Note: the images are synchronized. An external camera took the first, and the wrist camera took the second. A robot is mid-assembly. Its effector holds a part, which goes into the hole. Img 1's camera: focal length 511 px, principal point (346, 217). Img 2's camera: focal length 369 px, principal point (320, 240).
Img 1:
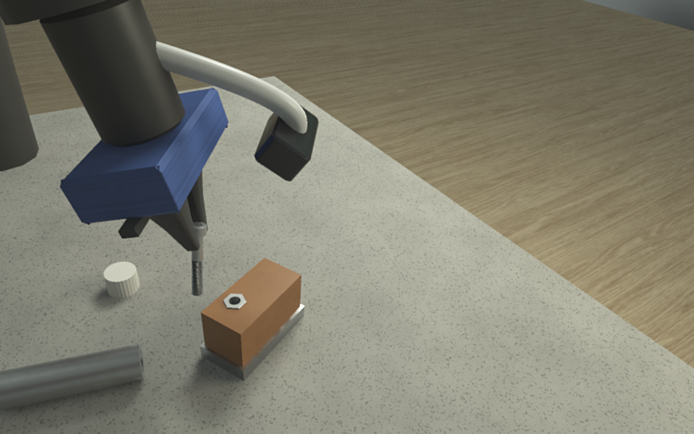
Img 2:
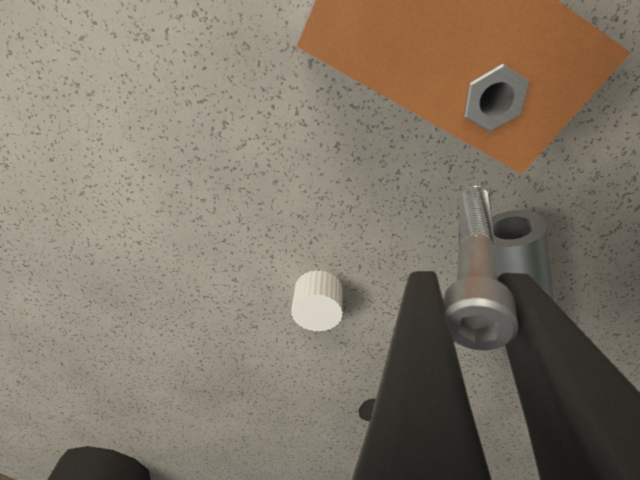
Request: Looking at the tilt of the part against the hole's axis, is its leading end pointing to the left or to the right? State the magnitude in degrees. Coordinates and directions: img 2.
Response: 15 degrees right
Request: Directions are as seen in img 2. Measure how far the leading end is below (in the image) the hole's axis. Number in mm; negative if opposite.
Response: 26.3
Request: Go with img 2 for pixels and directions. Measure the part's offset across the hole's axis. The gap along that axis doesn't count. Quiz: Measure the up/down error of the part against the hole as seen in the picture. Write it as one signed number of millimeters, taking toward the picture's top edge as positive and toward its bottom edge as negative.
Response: -26.3 mm
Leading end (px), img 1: (197, 293)
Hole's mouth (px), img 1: (234, 300)
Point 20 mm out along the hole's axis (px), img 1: (233, 279)
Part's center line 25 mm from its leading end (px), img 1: (197, 261)
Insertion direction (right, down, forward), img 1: [-0.08, 0.81, 0.58]
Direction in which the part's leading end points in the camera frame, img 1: [-0.09, 0.94, 0.34]
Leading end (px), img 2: (474, 197)
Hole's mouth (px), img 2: (496, 99)
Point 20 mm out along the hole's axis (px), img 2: (529, 123)
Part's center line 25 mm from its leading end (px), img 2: (476, 244)
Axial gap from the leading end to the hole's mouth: 3.1 mm
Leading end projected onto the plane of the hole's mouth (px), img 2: (471, 193)
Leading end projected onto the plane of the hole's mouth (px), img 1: (197, 296)
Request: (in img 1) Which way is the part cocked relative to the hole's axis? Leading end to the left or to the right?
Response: Left
